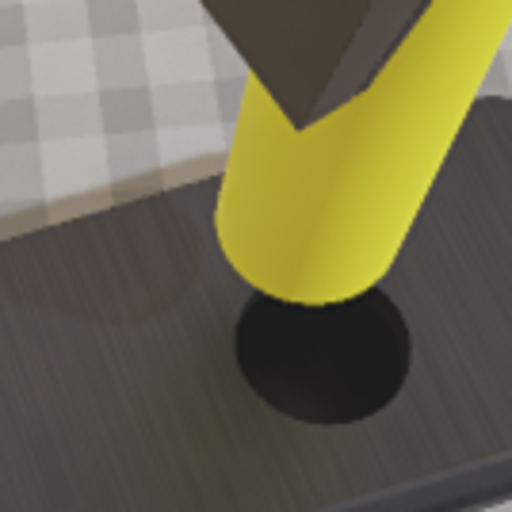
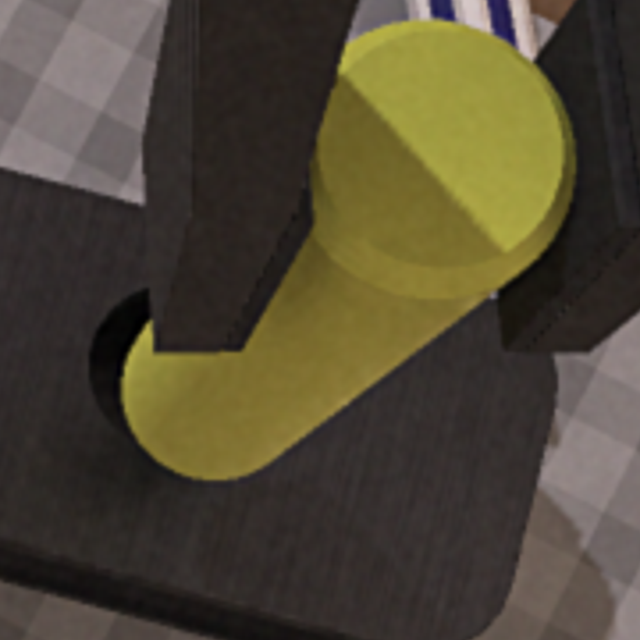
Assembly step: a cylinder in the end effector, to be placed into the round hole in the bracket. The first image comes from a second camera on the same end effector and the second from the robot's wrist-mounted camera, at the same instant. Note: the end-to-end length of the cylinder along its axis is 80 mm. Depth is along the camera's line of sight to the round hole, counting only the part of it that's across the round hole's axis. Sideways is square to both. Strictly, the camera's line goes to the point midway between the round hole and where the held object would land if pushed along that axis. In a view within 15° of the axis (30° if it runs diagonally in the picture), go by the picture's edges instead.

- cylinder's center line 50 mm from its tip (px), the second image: [326, 270]
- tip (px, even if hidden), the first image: [305, 228]
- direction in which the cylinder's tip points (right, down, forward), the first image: [0.09, 0.39, 0.92]
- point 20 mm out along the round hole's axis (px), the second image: [204, 327]
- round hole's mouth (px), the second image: [173, 367]
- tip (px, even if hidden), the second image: [209, 394]

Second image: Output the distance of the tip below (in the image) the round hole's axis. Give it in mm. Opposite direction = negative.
9.9

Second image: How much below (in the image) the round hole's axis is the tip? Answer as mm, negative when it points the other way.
9.9
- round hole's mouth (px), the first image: [322, 344]

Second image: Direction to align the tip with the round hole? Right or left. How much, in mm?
0.0 mm
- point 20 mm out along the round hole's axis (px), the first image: [348, 287]
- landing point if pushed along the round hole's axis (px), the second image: [174, 431]
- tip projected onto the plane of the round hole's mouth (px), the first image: [281, 295]
